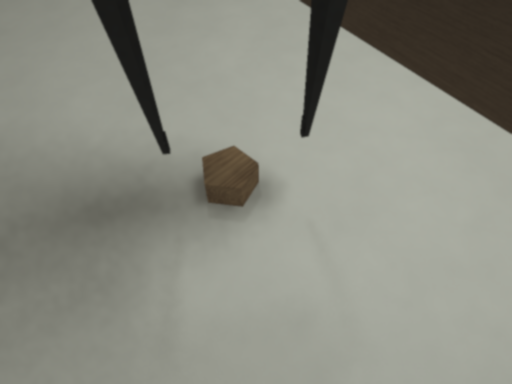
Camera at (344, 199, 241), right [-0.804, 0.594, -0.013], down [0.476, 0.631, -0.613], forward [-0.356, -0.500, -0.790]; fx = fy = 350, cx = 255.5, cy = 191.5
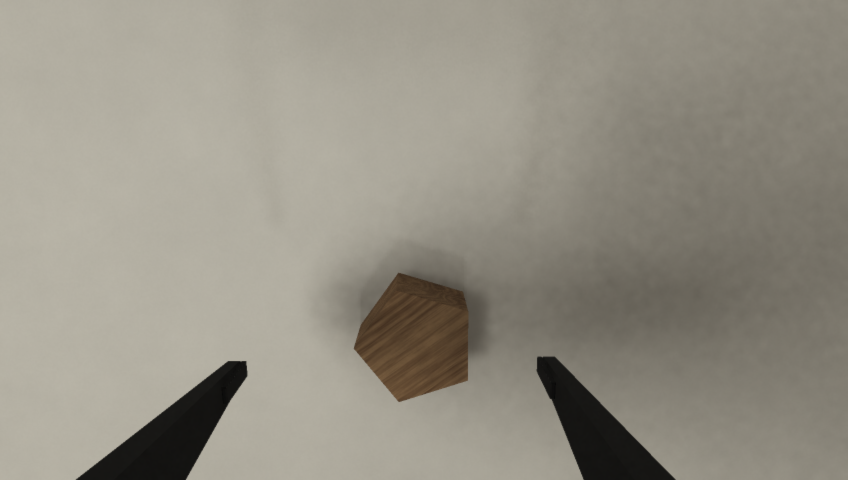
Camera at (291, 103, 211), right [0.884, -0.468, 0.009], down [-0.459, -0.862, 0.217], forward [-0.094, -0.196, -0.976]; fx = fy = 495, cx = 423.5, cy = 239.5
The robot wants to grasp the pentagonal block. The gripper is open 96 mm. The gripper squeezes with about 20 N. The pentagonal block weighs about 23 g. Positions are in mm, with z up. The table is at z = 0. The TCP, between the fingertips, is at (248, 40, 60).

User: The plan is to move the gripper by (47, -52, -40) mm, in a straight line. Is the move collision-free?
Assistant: No

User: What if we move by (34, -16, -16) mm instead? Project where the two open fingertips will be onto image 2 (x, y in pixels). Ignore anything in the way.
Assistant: (367, 343) and (631, 339)

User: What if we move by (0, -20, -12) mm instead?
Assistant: (288, 398) and (553, 394)

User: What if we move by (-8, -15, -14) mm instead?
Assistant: (263, 393) and (525, 390)

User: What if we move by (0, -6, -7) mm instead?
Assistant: (262, 372) and (539, 368)

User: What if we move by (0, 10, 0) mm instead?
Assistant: (230, 342) and (523, 338)

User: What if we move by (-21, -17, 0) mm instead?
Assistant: (221, 433) and (502, 429)

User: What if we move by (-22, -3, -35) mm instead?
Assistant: (234, 358) and (471, 354)

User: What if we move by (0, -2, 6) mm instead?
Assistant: (244, 380) and (542, 376)
